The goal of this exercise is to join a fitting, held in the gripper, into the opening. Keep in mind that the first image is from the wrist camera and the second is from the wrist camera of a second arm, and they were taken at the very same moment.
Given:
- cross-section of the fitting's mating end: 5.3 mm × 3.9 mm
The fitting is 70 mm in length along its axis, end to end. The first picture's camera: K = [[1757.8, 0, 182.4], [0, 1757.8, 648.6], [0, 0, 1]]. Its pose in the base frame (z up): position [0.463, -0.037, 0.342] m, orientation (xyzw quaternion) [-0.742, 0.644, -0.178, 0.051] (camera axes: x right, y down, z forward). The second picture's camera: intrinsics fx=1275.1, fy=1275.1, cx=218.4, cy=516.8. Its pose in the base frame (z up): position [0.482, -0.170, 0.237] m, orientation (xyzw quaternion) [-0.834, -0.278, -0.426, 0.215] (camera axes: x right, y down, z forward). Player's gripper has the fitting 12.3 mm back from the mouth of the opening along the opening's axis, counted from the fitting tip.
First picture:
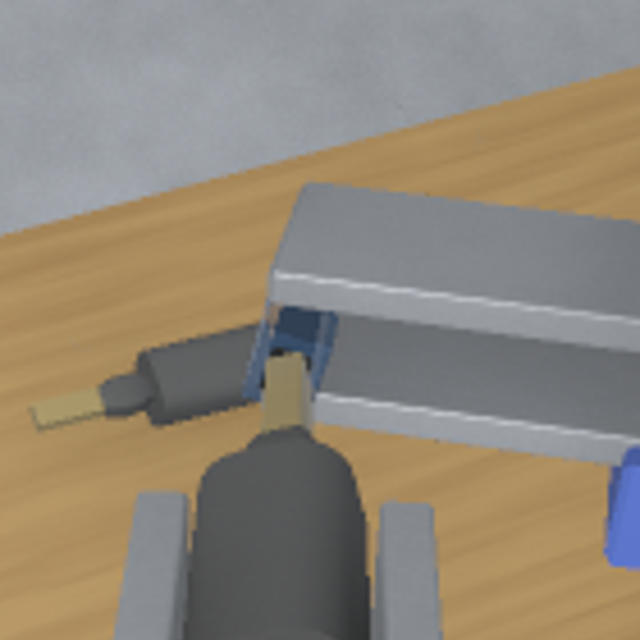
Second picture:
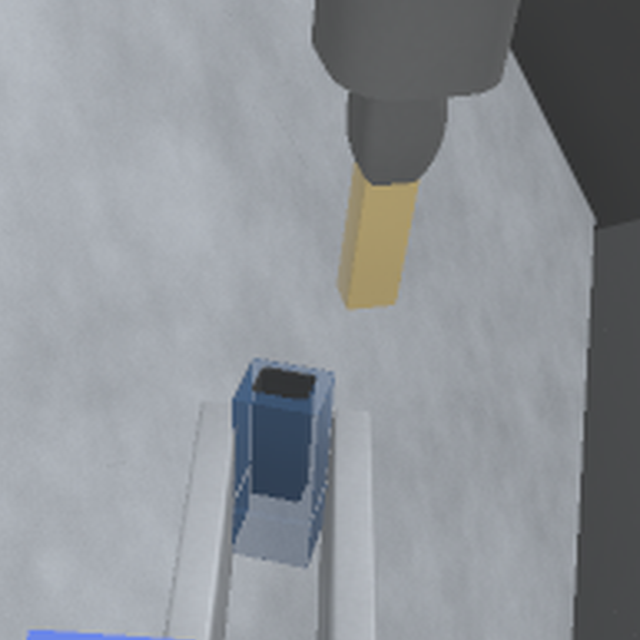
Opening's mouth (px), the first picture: (285, 374)
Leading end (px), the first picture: (289, 375)
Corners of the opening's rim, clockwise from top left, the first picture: (273, 346), (313, 358), (298, 401), (259, 390)
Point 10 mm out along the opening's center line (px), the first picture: (274, 424)
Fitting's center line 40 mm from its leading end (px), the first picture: (279, 605)
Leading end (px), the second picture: (365, 296)
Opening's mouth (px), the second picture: (284, 383)
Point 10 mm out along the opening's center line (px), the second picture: (288, 304)
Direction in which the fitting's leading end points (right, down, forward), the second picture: [-0.05, 0.68, 0.73]
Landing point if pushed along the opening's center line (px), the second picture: (356, 394)
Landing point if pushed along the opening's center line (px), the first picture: (303, 315)
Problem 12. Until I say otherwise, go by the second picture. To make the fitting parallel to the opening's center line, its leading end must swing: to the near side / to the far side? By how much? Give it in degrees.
Near side, 5°
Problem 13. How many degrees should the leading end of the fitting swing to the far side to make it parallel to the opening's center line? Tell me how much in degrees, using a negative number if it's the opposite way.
-5
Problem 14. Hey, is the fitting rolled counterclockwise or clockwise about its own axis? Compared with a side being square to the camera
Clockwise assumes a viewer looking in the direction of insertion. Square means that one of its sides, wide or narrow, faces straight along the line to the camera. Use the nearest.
Counterclockwise
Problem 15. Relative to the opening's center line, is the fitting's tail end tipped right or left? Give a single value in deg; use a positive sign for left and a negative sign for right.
-3
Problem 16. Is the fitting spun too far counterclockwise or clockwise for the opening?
Counterclockwise
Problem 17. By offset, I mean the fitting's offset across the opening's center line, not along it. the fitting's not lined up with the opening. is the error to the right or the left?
to the right
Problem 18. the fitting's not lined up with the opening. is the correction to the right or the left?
to the left
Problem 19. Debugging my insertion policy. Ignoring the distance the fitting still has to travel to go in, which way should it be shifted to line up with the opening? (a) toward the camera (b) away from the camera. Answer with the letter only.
b
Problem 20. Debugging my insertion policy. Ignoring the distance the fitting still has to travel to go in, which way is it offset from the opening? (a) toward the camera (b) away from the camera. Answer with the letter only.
a
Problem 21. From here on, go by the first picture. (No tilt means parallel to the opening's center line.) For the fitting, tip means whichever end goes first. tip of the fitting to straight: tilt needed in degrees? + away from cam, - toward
-4°
